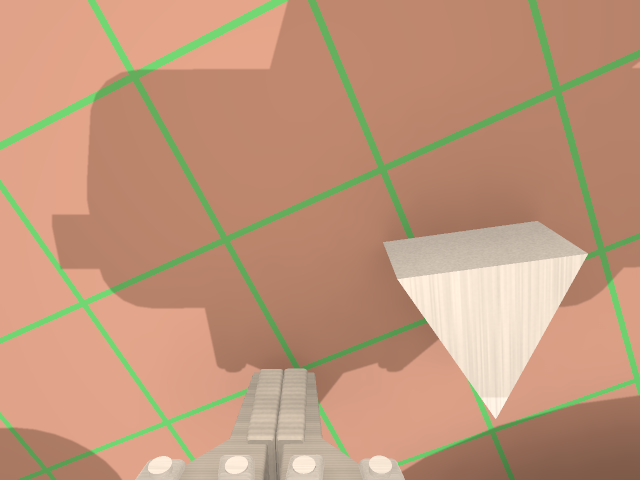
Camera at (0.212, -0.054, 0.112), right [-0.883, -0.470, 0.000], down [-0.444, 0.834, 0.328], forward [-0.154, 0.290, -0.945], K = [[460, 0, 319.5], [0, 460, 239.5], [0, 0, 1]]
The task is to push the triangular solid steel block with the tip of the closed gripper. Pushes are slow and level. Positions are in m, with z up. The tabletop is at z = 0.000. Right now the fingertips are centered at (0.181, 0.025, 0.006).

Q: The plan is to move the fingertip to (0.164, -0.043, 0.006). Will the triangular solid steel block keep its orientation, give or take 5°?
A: No.
